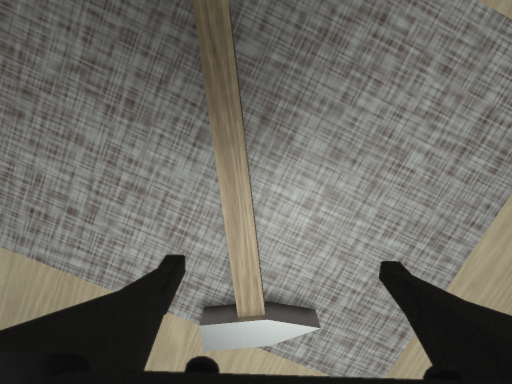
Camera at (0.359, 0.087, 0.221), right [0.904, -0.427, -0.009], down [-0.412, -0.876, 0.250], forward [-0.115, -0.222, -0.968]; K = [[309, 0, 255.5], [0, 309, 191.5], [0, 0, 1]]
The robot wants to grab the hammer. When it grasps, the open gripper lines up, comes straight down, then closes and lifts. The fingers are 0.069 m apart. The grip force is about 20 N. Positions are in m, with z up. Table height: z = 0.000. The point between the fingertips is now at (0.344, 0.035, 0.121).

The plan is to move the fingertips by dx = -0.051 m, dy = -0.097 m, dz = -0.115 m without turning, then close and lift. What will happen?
A finger hits the hammer on the way in.

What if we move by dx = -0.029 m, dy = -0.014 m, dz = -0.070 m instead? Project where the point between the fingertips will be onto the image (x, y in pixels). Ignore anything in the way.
(239, 248)

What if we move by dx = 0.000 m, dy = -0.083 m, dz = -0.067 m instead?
(328, 323)

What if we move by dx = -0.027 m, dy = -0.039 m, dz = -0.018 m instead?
(260, 341)

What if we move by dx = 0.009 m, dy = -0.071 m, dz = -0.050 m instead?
(342, 320)

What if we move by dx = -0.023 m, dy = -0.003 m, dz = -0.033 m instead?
(235, 257)

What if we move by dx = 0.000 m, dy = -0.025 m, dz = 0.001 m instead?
(310, 324)

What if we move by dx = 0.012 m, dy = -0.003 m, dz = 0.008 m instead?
(322, 272)

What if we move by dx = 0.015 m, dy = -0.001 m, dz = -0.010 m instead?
(318, 240)
